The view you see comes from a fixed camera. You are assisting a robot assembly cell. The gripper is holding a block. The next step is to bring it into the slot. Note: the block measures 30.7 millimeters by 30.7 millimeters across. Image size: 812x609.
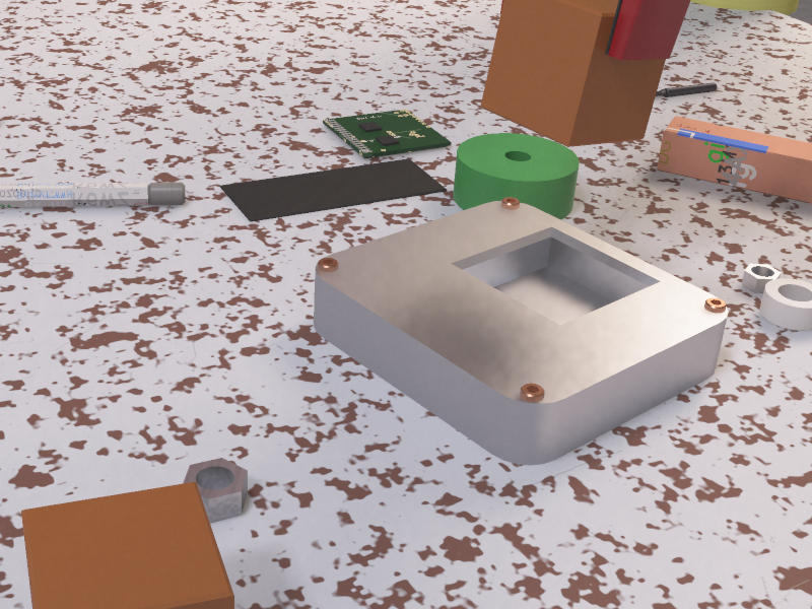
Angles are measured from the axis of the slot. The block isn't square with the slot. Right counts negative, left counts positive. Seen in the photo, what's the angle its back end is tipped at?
-6°
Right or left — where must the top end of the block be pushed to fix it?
It must be pushed to the left.
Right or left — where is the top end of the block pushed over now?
It is pushed over to the right.
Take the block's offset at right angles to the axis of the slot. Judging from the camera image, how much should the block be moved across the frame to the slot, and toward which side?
4 mm toward the right
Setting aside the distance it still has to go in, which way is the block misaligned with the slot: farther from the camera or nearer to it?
Farther
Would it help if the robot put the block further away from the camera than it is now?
No
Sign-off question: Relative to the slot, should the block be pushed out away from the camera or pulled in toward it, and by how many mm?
In toward the camera, 3 mm
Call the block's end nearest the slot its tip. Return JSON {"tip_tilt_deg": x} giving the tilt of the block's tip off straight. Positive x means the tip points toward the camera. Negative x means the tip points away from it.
{"tip_tilt_deg": 7}
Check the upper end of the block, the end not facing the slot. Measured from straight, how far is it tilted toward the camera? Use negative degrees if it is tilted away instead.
-7°
